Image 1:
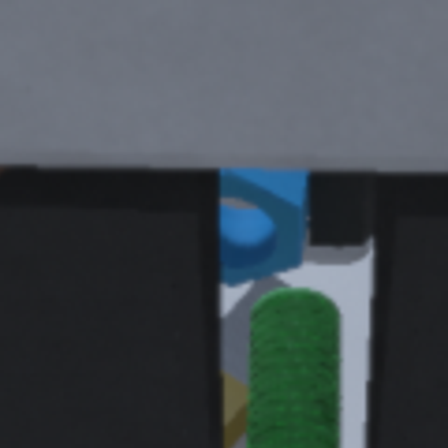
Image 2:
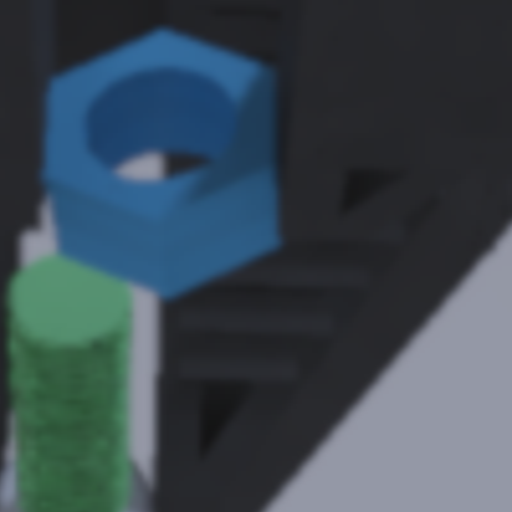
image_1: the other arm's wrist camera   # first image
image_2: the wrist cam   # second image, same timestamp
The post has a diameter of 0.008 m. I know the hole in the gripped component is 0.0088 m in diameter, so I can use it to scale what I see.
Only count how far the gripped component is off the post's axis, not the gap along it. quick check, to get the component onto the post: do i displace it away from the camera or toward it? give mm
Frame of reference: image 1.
toward the camera, 2 mm

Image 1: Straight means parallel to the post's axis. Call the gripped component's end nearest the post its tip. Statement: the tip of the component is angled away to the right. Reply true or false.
false

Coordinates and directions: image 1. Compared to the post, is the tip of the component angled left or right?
Left.

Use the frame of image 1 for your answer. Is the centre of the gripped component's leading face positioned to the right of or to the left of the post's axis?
left

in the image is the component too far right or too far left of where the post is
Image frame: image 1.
too far left
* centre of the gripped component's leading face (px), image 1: (228, 233)
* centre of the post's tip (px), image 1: (295, 316)
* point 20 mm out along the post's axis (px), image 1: (298, 140)
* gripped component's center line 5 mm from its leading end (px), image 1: (236, 189)
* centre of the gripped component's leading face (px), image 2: (170, 206)
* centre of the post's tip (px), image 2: (70, 296)
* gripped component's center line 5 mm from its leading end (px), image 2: (162, 145)
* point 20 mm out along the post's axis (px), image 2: (67, 68)
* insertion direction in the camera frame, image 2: [0.00, 0.53, 0.85]
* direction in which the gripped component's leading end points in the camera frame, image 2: [0.11, 0.56, 0.82]
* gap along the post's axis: 11 mm
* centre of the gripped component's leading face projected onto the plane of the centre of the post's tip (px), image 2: (166, 320)
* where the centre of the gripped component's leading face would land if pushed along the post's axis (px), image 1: (225, 328)

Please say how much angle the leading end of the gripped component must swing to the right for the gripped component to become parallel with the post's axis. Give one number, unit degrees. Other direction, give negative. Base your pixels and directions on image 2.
-6

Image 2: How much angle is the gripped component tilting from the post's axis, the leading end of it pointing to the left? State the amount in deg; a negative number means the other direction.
-6
